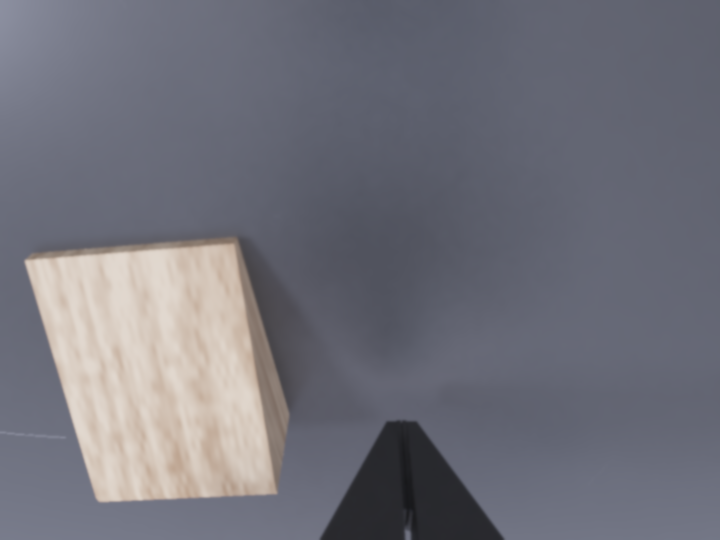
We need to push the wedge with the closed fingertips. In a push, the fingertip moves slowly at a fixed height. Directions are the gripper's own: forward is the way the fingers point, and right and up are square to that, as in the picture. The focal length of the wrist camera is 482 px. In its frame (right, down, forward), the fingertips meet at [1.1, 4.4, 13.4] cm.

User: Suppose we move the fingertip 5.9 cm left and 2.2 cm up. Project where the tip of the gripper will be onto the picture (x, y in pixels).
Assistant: [168, 374]

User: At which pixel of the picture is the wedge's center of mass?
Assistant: [177, 391]

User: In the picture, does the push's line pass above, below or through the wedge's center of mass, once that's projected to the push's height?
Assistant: Above it

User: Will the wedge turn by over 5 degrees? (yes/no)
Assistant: yes

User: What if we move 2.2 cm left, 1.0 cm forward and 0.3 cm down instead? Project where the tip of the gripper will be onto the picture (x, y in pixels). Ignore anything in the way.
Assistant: [323, 405]
